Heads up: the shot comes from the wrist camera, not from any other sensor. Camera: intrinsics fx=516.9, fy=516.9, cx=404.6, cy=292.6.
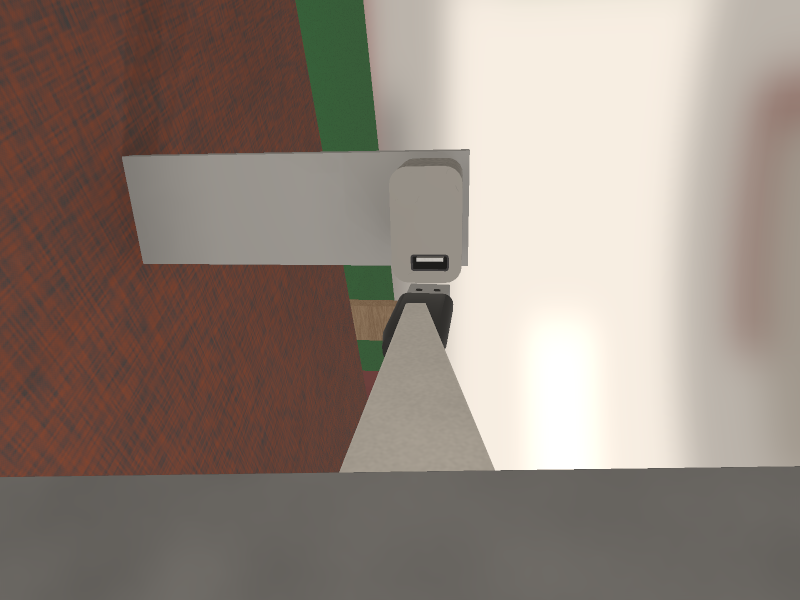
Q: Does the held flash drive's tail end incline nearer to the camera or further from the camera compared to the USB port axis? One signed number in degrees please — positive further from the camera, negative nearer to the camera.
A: 0.5

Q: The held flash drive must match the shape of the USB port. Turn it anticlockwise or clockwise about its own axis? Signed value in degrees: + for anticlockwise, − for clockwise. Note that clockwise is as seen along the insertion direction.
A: 0.0

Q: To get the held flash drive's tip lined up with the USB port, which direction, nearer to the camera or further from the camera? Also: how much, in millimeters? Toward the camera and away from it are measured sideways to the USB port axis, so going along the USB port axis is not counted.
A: further, 0.5 mm
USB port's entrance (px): (429, 262)
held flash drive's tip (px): (430, 290)
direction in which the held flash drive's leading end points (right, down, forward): [0.15, -0.33, 0.93]
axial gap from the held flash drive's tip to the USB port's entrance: 30.4 mm
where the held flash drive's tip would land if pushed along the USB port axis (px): (435, 262)
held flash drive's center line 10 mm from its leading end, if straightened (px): (428, 302)
